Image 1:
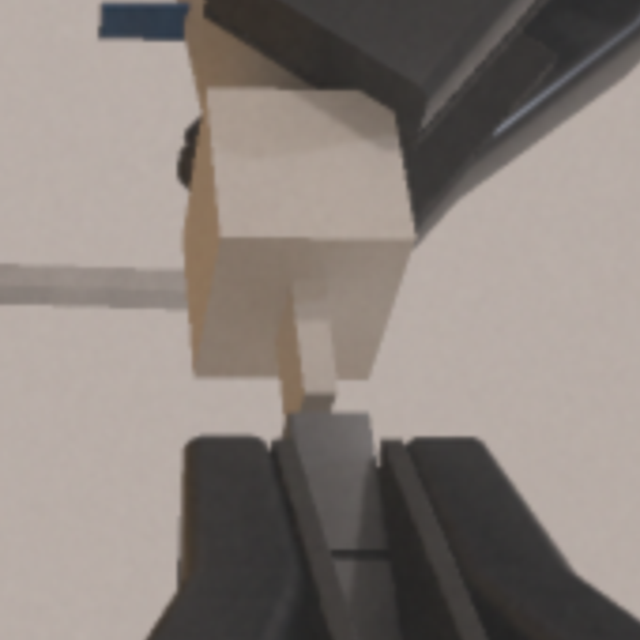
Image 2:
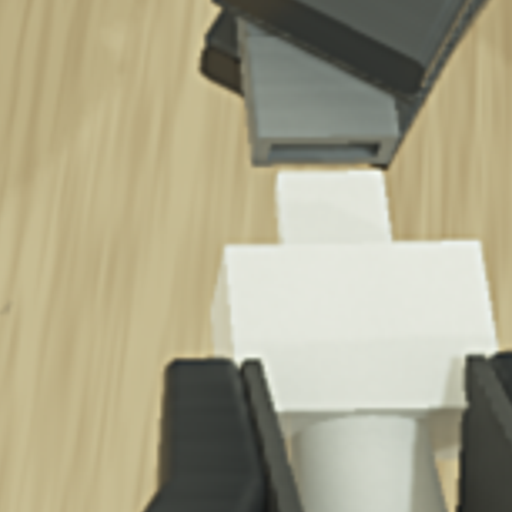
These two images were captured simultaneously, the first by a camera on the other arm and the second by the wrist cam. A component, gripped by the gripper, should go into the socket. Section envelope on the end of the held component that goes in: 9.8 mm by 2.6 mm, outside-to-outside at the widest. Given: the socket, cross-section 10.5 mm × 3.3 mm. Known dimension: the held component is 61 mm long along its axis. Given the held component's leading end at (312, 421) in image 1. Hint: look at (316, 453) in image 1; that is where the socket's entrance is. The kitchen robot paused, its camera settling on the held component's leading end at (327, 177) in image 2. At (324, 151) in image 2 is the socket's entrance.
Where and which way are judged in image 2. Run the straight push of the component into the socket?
Yes. It's lined up and straight, so push it straight in.
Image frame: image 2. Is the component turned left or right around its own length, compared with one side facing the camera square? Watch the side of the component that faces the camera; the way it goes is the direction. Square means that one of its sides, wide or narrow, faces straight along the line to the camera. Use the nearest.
right
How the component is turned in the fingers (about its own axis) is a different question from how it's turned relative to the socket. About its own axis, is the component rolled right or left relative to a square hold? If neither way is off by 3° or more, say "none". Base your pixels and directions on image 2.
none
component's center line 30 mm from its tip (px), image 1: (274, 114)
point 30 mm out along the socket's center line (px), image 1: (277, 139)
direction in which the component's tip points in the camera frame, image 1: [0.00, 0.76, -0.65]
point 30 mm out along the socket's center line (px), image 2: (363, 471)
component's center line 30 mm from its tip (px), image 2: (367, 503)
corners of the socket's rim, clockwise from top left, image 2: (270, 144), (382, 142), (376, 157), (267, 159)
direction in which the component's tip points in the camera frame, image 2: [-0.03, -0.84, 0.55]
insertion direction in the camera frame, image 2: [-0.03, -0.84, 0.55]
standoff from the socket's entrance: 3 mm
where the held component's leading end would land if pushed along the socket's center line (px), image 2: (324, 151)
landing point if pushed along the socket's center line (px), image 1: (316, 453)
